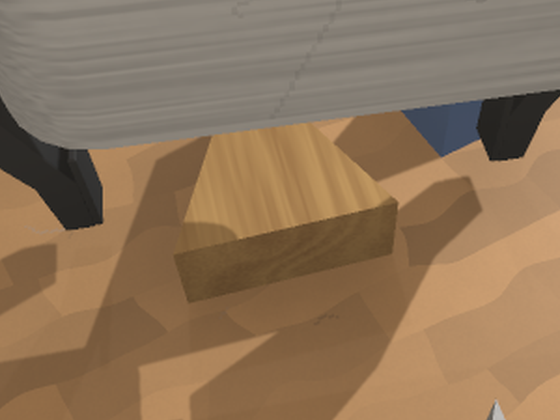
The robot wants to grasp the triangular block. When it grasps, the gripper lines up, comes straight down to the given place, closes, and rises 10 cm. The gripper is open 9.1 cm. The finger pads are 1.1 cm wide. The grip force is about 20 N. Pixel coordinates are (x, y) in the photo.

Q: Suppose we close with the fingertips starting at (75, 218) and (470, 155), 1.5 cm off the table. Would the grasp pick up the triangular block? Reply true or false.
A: true
